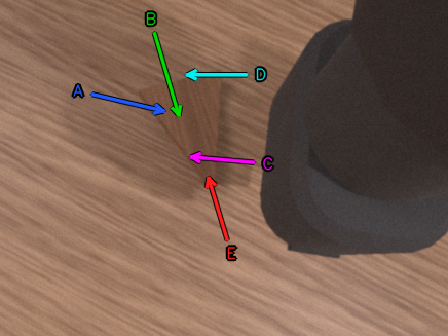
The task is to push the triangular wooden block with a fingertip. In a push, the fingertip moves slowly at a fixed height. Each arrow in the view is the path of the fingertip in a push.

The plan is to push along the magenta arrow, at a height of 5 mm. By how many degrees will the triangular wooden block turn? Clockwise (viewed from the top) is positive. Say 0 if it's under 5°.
32
